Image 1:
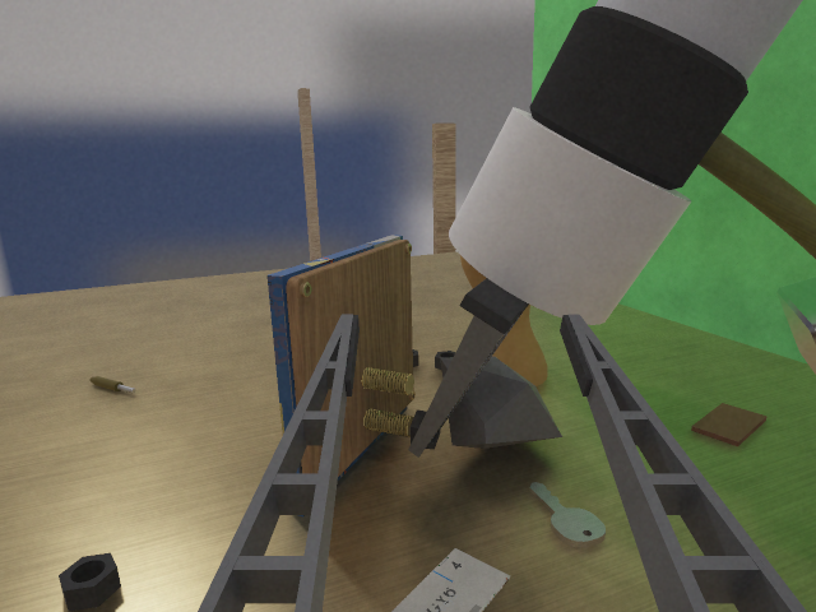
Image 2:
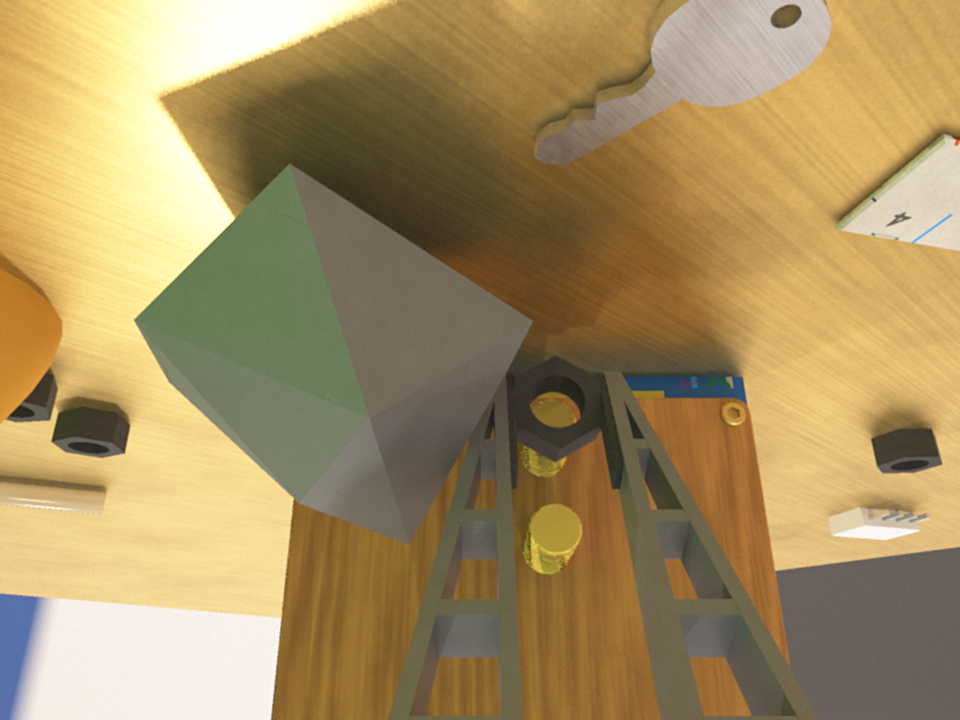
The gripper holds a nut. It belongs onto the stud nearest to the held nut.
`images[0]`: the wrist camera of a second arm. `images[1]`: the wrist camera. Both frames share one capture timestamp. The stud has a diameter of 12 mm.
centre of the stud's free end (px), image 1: (411, 426)
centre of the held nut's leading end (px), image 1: (417, 427)
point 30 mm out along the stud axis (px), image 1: (463, 436)
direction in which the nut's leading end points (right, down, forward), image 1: [-0.91, -0.09, 0.40]
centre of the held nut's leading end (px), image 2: (553, 417)
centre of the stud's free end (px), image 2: (551, 422)
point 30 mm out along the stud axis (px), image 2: (564, 370)
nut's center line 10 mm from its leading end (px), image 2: (557, 401)
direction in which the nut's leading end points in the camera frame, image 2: [0.00, 0.42, 0.91]
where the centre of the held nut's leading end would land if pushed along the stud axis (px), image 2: (552, 422)
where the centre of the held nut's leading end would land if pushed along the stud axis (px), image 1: (411, 426)
